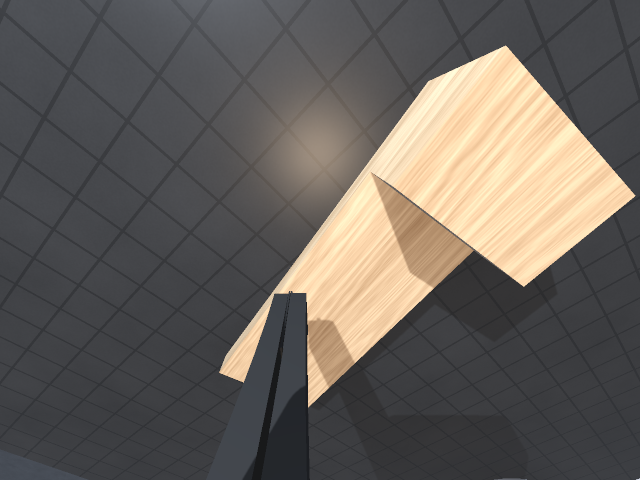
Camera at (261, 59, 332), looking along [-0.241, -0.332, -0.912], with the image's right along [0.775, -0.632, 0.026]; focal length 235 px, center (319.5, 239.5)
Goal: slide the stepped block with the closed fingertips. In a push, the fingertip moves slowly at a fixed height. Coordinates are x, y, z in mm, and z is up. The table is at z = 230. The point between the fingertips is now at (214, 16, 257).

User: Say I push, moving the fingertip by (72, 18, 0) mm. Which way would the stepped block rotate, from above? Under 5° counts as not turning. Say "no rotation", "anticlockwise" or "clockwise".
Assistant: clockwise

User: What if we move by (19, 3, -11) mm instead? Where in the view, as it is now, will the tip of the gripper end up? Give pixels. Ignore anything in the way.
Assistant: (322, 262)

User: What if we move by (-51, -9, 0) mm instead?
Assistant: (223, 376)

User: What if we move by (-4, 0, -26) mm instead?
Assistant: (290, 276)

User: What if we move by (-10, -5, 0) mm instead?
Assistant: (281, 327)

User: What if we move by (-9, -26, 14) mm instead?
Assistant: (316, 383)
